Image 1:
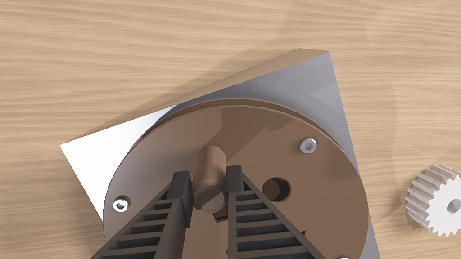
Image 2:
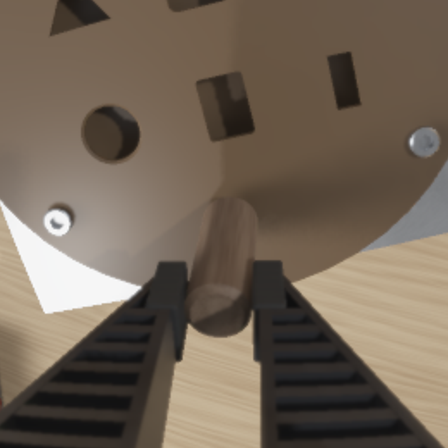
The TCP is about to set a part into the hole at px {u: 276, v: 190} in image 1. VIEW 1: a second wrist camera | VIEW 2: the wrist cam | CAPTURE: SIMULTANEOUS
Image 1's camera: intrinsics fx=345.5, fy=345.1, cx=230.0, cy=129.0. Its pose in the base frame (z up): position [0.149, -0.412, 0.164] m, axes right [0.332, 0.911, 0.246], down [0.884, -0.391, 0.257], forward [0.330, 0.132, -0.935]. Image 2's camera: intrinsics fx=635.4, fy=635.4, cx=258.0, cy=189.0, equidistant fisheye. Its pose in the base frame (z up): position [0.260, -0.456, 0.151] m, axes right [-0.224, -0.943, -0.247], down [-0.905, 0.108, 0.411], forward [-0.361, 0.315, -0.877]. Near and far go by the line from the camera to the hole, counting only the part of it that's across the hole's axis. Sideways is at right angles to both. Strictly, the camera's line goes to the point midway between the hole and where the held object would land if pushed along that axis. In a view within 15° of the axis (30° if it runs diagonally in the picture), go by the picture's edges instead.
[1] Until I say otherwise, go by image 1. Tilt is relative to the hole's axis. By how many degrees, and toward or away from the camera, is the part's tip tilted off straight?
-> 4 degrees, away from the camera.
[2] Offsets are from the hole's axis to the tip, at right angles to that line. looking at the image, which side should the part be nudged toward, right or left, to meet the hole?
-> right
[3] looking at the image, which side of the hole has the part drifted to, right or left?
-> left
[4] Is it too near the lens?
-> Yes
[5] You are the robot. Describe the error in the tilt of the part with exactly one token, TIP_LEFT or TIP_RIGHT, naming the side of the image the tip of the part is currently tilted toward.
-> TIP_LEFT
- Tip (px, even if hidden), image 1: (211, 158)
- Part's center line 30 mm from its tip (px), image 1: (209, 190)
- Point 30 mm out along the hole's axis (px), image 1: (286, 234)
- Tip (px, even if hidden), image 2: (230, 218)
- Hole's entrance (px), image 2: (111, 134)
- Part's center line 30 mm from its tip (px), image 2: (219, 297)
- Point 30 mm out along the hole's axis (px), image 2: (75, 184)
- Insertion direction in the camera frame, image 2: [0.00, -0.37, 0.93]
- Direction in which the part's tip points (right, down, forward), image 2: [0.03, -0.44, 0.90]
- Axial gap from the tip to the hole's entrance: 2 mm
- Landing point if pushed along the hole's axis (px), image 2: (230, 215)
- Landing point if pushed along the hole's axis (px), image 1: (211, 157)
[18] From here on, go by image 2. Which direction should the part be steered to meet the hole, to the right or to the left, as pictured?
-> It should be steered to the left.
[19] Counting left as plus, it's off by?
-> -31 mm
